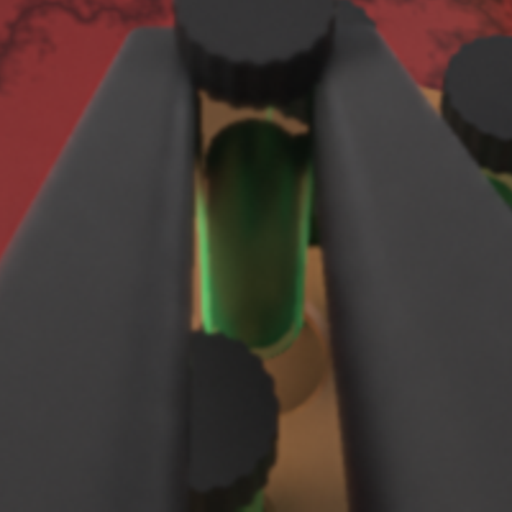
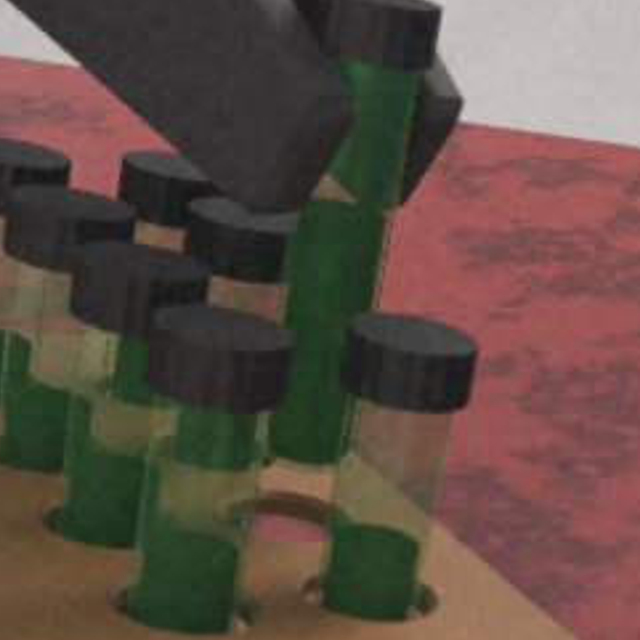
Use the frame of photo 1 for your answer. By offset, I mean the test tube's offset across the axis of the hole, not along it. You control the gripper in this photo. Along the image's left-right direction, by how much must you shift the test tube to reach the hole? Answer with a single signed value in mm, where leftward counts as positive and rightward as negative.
-1 mm

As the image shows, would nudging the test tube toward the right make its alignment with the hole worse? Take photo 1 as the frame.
No

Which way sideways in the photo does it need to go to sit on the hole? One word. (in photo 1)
right
